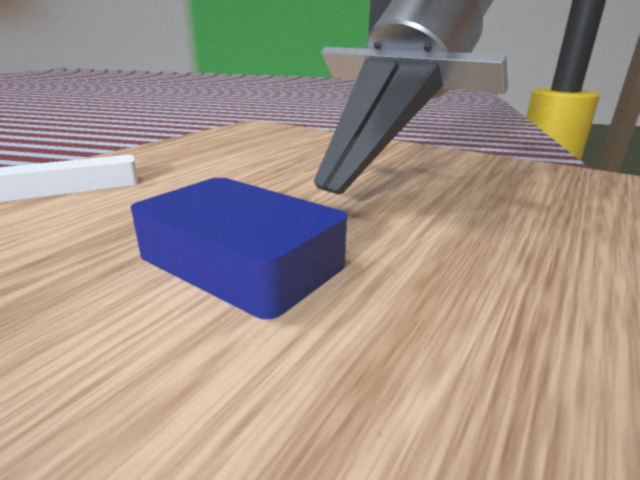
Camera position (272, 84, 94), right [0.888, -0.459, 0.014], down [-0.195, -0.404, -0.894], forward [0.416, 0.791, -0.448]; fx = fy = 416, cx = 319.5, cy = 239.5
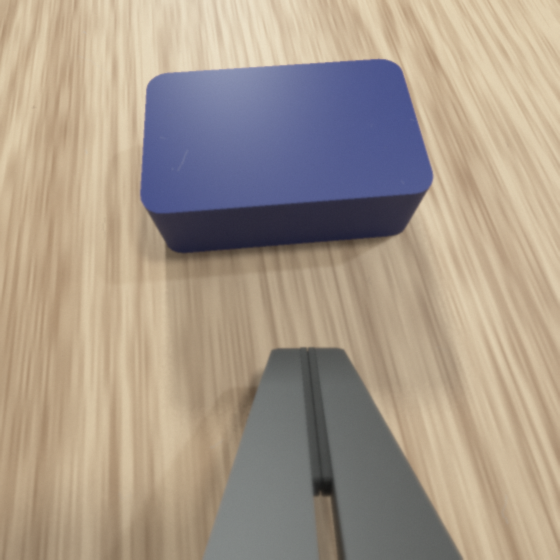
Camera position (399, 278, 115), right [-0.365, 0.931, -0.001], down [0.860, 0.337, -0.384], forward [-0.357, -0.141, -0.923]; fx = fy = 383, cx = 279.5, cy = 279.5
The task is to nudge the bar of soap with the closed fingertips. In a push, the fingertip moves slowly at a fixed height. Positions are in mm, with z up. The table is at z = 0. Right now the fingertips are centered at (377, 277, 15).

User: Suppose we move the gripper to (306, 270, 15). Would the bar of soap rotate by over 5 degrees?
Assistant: Yes
